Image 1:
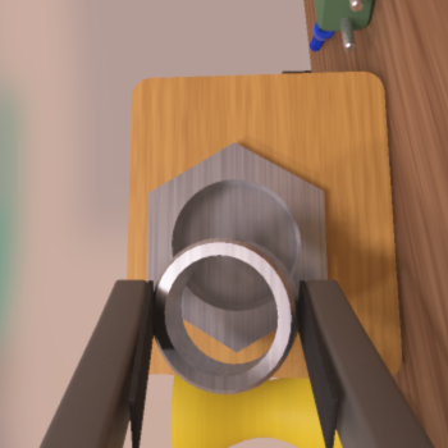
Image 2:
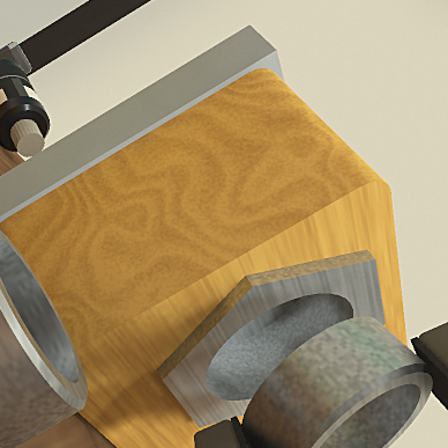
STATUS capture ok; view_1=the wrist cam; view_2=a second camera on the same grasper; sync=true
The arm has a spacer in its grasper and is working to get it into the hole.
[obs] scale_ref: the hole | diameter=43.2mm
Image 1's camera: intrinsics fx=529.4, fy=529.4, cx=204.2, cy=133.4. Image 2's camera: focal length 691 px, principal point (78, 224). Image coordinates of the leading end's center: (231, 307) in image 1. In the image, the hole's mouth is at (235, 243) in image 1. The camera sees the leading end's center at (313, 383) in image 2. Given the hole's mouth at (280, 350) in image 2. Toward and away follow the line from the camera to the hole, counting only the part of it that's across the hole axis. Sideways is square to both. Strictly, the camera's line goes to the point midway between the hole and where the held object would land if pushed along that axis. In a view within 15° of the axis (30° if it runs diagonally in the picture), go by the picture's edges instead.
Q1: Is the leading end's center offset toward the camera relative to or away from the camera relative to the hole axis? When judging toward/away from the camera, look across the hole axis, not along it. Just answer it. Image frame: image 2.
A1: Toward
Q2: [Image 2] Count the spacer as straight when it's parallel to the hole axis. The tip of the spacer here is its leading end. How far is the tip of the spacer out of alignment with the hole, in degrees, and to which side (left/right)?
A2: 9 degrees, left
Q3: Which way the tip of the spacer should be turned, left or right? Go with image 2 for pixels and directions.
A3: It should be turned to the right.
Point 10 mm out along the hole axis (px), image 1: (234, 244)
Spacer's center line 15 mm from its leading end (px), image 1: (220, 314)
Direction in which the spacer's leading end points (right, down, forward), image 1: [0.25, 0.19, 0.95]
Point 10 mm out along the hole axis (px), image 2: (301, 381)
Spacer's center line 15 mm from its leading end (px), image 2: (362, 435)
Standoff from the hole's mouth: 2.0 cm
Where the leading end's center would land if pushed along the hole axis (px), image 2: (268, 318)
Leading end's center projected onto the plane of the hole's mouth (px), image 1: (234, 299)
